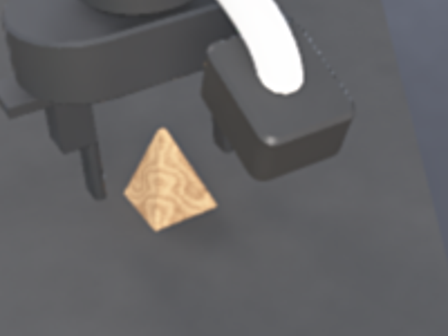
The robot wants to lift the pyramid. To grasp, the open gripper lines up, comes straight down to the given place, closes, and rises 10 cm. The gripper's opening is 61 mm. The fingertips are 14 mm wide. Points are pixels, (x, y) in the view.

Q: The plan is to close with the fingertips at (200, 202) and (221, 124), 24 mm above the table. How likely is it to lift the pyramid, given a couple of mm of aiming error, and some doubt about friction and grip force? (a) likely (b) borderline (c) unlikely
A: c
